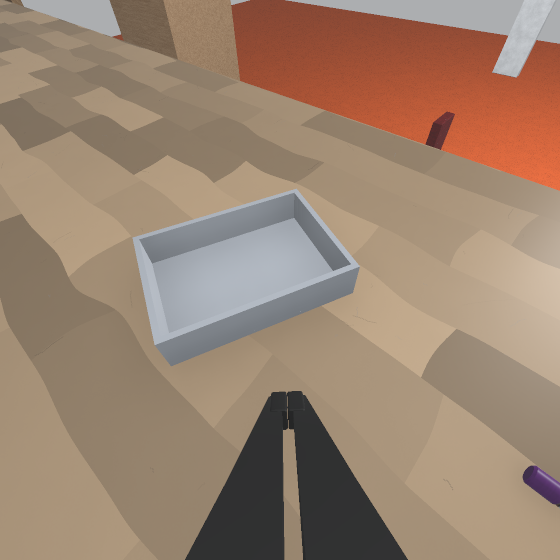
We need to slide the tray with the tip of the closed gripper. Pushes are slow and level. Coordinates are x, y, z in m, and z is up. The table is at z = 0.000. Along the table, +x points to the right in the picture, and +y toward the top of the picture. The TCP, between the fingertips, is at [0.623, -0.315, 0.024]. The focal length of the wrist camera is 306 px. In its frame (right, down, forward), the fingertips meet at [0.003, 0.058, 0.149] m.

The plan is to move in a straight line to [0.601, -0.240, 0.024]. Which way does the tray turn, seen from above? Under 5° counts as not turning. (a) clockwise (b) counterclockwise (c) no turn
c

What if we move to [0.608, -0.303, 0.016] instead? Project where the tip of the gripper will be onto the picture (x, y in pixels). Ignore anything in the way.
[259, 380]

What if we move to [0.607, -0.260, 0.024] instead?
[258, 305]
